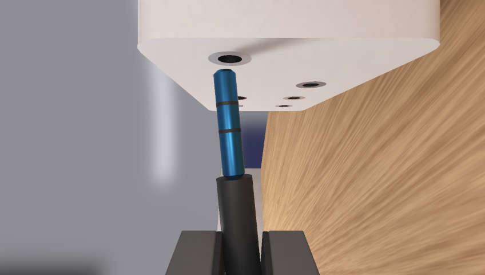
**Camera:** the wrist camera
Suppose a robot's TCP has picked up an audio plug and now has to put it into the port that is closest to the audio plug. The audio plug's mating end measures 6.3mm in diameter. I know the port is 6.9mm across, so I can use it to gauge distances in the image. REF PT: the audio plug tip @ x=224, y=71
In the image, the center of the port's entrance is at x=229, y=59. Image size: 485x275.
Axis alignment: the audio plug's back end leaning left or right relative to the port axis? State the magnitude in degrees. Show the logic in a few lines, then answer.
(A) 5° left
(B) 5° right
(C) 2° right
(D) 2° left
Tip at x=224, y=71
50 mm back along its center line: x=240, y=247
If it were straight, that would be at x=224, y=248
The difference has a component of 16.7 px right
At about 3.55 px/mm, that's 16.7 / 3.55 = 4.7 mm
Its back end leans asin(4.7 / 50) = 5° that way, so its tip points left
=> B
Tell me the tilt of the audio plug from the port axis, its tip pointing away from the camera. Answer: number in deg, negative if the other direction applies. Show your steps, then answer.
If it were straight, the audio plug would be seen about 74° from end-on
It's seen about 74° from end-on
Its back end leans 74 - 74 = 0°
=> 0
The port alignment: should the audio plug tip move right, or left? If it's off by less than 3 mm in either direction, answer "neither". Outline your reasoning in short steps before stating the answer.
Tip at x=224, y=71, port at x=229, y=59
Gap along the axis ≈ 3.4 mm
Pushed straight in, it lands at x=224, y=59
Its miss has a component of 5.7 px left
Scale that way ≈ 3.55 px/mm
Offset = 5.7 / 3.55 = 1.6 mm
=> neither
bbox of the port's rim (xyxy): [217, 54, 241, 63]
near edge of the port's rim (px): x=230, y=54
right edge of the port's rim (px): x=242, y=59
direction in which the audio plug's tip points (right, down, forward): [-0.09, -1.00, 0.00]
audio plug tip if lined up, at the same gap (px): x=229, y=71
